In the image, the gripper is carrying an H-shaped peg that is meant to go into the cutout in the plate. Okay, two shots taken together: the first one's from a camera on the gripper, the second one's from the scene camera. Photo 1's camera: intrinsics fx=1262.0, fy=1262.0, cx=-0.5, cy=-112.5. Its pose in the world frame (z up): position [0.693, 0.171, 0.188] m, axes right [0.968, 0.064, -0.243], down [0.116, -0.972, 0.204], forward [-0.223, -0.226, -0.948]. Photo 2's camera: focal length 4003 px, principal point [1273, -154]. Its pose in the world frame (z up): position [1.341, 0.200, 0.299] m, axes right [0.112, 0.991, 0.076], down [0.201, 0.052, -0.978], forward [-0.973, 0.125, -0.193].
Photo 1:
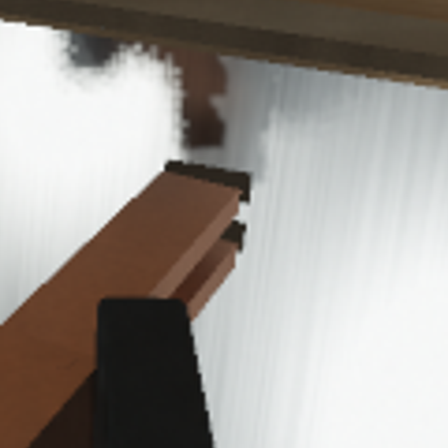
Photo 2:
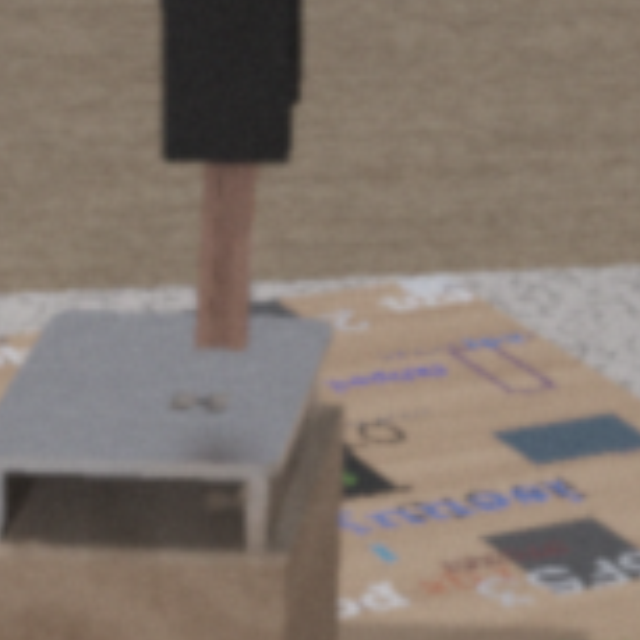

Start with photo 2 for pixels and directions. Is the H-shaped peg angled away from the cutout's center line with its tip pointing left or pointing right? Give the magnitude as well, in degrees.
Left, 1 degree
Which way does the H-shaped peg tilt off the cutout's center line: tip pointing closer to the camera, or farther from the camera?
Closer
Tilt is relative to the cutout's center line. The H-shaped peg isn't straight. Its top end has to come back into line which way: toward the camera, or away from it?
toward
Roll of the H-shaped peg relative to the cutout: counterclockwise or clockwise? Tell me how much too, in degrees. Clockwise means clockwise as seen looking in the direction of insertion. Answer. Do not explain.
Counterclockwise, 3 degrees
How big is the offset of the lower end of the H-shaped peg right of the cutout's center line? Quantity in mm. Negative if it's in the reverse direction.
3
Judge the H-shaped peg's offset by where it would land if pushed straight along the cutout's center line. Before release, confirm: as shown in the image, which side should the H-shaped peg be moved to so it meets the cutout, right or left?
Left
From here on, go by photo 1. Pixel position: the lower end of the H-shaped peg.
[197, 218]
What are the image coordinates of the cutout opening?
[204, 205]
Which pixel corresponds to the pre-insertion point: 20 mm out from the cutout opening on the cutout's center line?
[184, 305]
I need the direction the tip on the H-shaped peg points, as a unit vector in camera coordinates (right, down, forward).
[0.49, -0.18, 0.85]
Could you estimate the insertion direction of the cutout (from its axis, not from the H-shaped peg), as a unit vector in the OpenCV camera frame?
[0.24, -0.20, 0.95]
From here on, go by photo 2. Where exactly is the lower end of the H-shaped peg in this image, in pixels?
[221, 348]
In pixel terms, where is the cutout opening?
[200, 401]
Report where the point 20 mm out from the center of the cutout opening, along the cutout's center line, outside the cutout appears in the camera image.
[202, 287]
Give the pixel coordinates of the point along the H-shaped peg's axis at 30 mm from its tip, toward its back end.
[230, 168]
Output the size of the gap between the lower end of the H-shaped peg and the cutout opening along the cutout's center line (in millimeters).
9 mm
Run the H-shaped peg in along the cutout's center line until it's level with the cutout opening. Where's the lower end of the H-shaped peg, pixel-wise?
[219, 402]
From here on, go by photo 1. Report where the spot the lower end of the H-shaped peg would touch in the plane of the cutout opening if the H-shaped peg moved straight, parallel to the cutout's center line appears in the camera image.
[206, 177]
